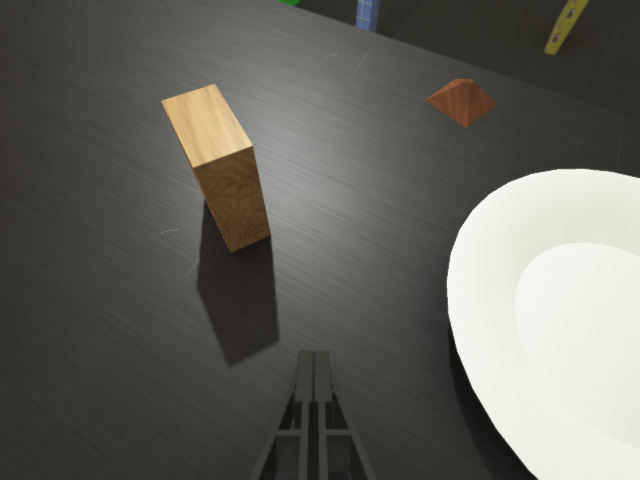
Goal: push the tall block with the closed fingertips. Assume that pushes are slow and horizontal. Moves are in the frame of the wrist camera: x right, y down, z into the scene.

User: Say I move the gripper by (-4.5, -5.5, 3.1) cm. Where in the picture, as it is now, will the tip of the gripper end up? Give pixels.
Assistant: (225, 232)

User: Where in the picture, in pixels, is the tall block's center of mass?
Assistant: (223, 177)

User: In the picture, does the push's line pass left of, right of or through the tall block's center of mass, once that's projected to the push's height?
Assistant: Left of it

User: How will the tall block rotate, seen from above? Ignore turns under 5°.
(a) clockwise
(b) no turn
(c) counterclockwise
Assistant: a

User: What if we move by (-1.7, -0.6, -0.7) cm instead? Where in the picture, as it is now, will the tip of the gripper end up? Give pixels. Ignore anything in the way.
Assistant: (270, 352)

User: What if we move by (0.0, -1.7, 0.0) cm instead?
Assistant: (313, 322)

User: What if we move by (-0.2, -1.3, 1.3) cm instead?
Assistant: (310, 324)
